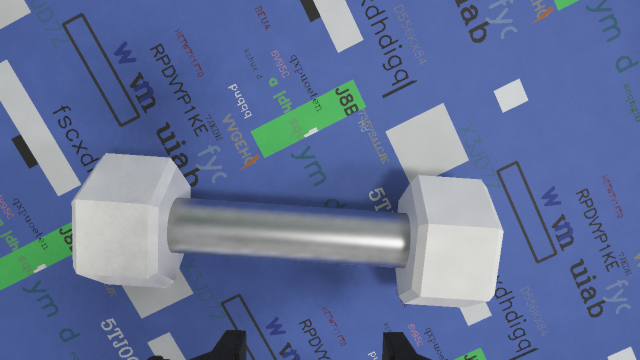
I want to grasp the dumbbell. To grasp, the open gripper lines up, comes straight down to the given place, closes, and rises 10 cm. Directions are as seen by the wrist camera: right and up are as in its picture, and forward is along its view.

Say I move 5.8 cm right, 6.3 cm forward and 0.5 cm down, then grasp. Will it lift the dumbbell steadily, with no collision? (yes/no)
no
